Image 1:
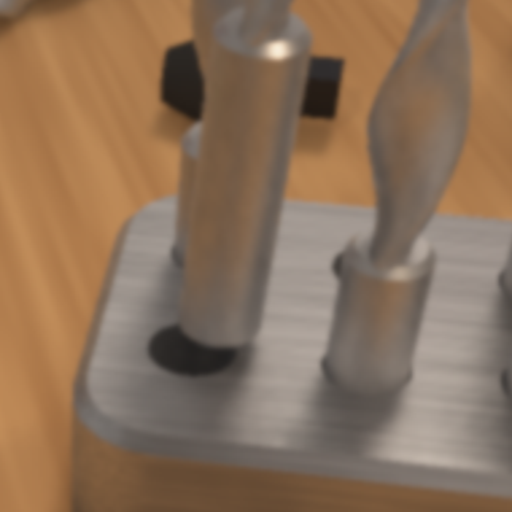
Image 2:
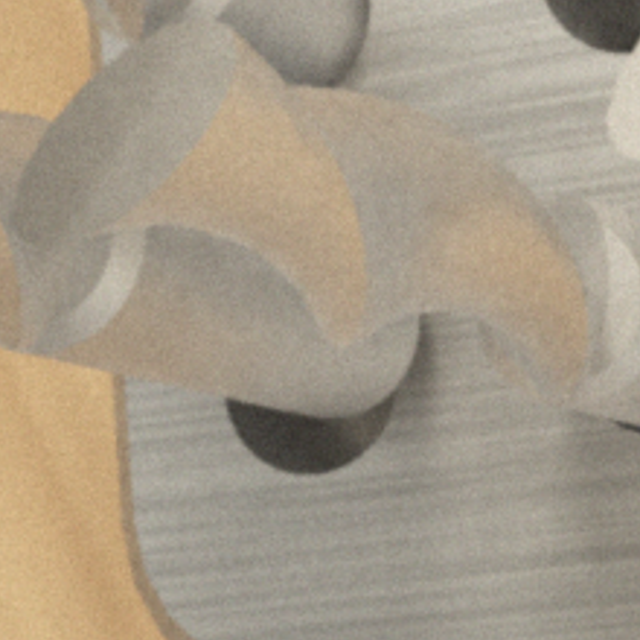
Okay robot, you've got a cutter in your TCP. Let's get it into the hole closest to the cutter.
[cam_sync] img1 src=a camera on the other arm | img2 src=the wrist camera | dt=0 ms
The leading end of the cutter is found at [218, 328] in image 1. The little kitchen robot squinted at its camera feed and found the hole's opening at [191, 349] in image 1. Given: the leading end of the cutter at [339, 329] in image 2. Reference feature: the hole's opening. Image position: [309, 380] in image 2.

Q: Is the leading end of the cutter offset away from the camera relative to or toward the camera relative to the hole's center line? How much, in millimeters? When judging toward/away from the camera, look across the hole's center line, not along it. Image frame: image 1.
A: away, 2.1 mm
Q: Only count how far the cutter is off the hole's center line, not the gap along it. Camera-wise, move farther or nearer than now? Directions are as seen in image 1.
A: Nearer
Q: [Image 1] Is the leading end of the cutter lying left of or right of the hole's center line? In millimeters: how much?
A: right, 2.9 mm
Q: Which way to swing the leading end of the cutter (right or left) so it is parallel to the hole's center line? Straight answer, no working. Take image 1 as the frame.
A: right
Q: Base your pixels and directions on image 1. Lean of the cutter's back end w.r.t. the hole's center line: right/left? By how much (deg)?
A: right, 2 degrees
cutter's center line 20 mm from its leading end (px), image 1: [242, 169]
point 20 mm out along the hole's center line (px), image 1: [205, 192]
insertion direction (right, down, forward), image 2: [0.30, 0.04, 0.95]
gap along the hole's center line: 1.7 mm
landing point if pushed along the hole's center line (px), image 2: [352, 332]
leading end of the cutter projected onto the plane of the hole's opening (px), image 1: [217, 340]
